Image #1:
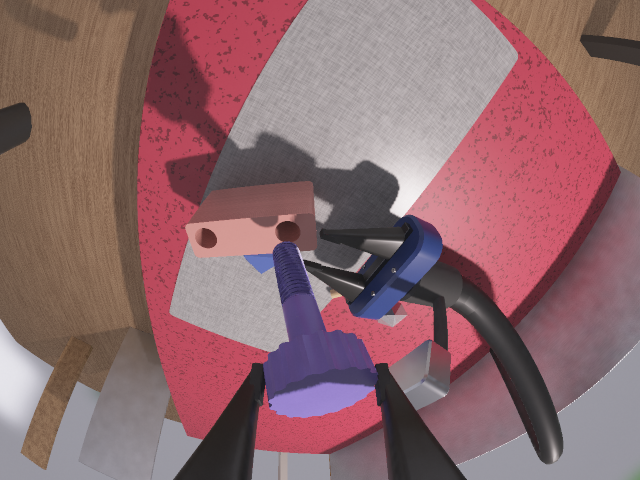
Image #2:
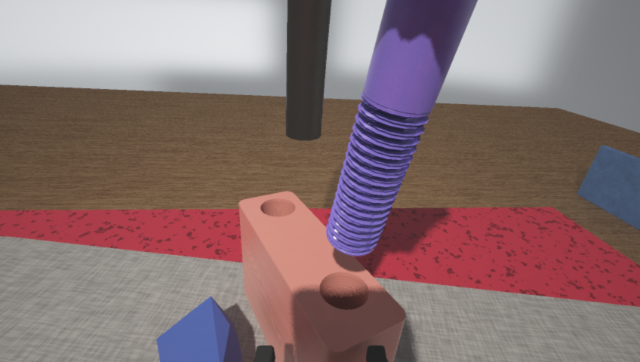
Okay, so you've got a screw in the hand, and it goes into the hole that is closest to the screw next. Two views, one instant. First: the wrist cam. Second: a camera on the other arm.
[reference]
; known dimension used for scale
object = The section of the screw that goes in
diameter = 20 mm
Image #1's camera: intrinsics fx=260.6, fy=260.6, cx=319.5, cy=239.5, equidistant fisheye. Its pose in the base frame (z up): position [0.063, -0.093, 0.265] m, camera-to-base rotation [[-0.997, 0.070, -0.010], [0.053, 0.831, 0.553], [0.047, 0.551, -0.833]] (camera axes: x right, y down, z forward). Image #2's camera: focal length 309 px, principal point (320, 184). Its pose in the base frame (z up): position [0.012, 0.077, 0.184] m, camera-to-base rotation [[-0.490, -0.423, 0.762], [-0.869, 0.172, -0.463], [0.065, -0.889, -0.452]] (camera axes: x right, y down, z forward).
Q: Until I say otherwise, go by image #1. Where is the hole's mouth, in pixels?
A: (287, 232)
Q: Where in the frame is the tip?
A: (285, 252)
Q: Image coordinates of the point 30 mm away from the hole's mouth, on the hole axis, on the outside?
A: (285, 254)
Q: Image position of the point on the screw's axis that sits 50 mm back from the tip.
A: (298, 301)
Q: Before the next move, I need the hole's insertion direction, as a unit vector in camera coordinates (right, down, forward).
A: [-0.05, -0.55, 0.83]
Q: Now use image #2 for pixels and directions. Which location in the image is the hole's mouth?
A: (344, 289)
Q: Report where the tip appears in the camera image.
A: (350, 236)
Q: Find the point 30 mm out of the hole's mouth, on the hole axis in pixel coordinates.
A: (352, 230)
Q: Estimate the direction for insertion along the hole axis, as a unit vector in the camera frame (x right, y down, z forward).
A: [-0.06, 0.89, 0.45]
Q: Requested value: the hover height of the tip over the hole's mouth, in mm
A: 27.2 mm
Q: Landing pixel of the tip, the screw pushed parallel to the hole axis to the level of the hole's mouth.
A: (343, 289)
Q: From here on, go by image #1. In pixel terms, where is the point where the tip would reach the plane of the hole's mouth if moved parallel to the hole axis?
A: (287, 232)
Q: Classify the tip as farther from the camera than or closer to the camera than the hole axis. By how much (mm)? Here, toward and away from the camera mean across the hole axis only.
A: Farther, 0.3 mm
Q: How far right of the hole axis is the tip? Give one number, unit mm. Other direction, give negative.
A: 0.1
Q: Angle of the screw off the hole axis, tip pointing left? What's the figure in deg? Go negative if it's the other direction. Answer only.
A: 11
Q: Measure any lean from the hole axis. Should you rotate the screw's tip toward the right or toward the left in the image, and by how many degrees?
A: Toward the right, 11°
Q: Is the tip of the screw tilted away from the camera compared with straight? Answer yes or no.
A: yes
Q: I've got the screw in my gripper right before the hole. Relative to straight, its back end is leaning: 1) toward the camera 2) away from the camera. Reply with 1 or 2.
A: 1
